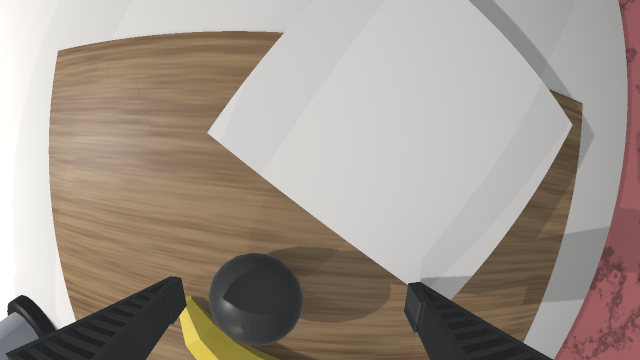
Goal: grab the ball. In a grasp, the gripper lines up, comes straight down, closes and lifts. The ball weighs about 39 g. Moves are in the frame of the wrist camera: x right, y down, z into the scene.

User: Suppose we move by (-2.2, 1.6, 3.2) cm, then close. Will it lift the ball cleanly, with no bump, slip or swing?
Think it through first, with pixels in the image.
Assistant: Open fingertips: (177, 292) and (343, 302)
Their height above the table: 2.7 cm
Way in: clear.
The fingers overlap it by 2.3 cm from their tips.
Width at the pads: 4.9 cm
Once gripped, the pads press on it about 10° from head-on.
Weight: about 39 g
Center of mass: (255, 299), 0.1 cm horizontally from the middle of where it's gripped
The pads can hold that.
Answer: Yes.

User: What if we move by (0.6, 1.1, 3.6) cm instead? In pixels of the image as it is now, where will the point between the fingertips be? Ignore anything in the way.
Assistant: (309, 292)
